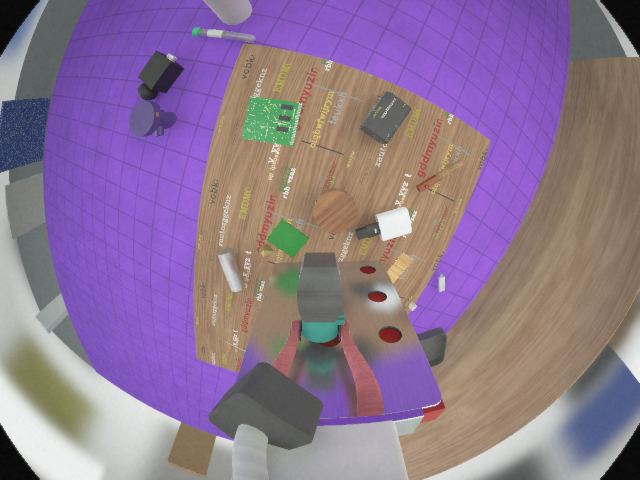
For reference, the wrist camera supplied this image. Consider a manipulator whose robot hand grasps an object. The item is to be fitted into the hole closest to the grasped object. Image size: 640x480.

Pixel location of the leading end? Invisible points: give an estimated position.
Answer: [319, 336]
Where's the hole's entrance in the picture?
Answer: [329, 337]
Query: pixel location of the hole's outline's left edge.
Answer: [317, 337]
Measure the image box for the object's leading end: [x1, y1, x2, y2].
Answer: [309, 329, 330, 343]
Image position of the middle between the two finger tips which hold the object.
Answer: [319, 322]
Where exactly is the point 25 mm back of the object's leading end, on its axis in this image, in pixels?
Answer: [319, 312]
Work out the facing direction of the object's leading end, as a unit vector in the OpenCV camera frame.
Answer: [0.00, 0.95, 0.30]
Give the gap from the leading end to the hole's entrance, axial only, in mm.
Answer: 7.0
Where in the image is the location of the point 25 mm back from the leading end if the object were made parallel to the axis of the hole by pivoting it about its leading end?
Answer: [319, 314]
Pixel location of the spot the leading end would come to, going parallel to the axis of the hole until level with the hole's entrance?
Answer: [320, 341]
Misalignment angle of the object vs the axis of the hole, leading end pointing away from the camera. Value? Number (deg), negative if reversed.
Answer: -5
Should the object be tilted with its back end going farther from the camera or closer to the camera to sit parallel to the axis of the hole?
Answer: closer
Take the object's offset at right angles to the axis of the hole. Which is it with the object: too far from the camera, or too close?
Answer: Too close to the camera, 4.4 mm.
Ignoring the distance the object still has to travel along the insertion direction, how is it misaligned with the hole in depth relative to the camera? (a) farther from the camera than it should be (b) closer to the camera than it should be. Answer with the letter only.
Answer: b
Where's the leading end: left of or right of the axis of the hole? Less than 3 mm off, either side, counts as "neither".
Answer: left
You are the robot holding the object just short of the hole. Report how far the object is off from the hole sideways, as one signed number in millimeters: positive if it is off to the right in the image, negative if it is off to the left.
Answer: -7.8 mm
